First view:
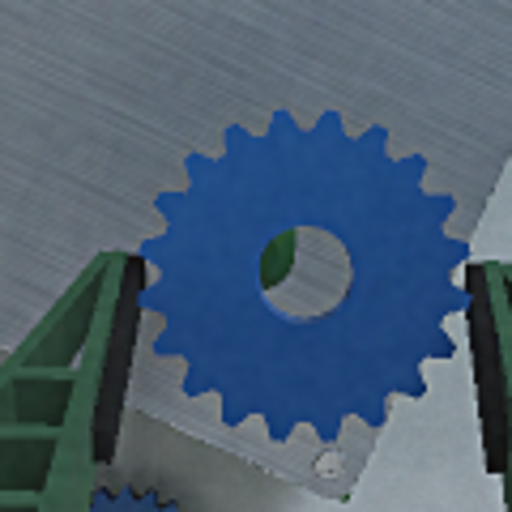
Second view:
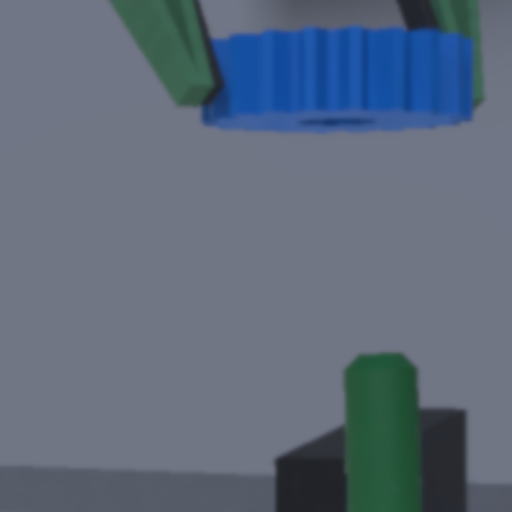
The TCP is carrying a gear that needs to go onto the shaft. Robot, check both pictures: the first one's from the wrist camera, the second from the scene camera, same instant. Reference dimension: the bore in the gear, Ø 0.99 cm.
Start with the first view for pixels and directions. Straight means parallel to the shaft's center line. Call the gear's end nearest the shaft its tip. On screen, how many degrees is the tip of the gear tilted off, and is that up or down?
3°, down
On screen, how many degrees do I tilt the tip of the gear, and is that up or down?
3°, up
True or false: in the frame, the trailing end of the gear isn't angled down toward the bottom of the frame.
True
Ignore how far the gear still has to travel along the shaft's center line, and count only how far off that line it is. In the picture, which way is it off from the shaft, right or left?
right
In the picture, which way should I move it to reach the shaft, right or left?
left
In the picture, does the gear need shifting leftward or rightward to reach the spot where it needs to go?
It needs shifting leftward.
